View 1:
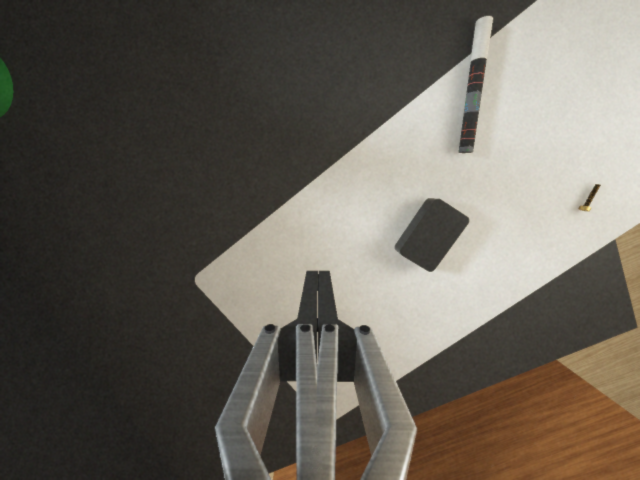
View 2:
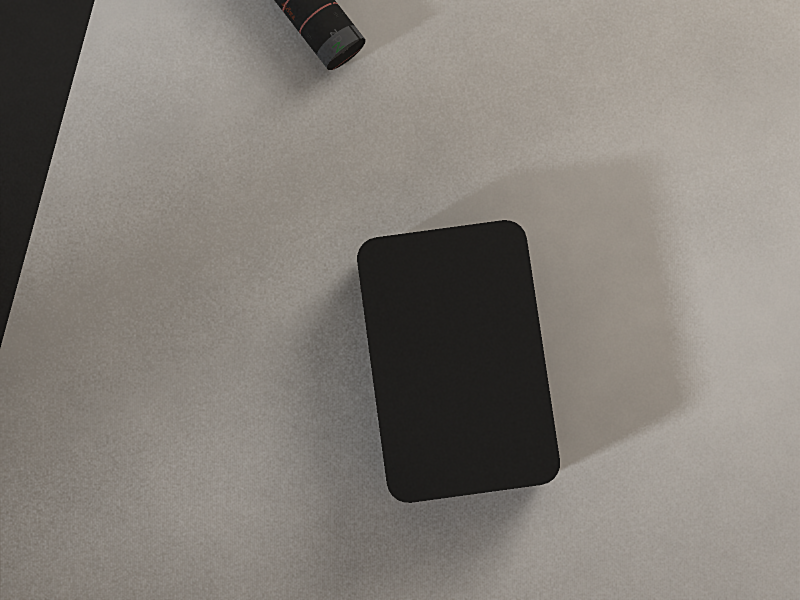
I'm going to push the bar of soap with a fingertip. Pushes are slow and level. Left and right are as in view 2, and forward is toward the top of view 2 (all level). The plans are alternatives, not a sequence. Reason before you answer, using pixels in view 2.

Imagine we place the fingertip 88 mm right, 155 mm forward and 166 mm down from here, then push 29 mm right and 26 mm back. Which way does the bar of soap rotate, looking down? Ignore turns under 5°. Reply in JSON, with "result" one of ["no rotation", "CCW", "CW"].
Center of mass: (456, 362)
Path: (387, 179) to (477, 257)
Looking along the push, its line passes 30 mm left of the center of mass.
Pushing on the left turns it clockwise.
Answer: {"result": "CW"}

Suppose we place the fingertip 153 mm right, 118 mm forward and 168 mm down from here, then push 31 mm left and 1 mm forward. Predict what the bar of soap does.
Center of mass: (456, 362)
Path: (589, 290) to (492, 288)
Looking along the push, its line passes 25 mm right of the center of mass.
Pushing on the right turns it counterclockwise.
Answer: It slides, and turns counterclockwise by about 20° (seen from above).

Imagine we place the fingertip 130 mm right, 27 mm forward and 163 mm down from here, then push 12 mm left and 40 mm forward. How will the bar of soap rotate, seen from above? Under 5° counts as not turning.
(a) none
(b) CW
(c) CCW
Center of mass: (456, 362)
Path: (521, 577) to (482, 448)
The line of the push goes through the center of mass.
That leaves almost no lever to turn it.
Answer: a

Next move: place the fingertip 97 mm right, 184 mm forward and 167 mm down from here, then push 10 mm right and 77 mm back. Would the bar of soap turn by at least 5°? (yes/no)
Center of mass: (456, 362)
Path: (416, 91) to (449, 323)
The line of the push goes through the center of mass.
That leaves almost no lever to turn it.
Answer: no
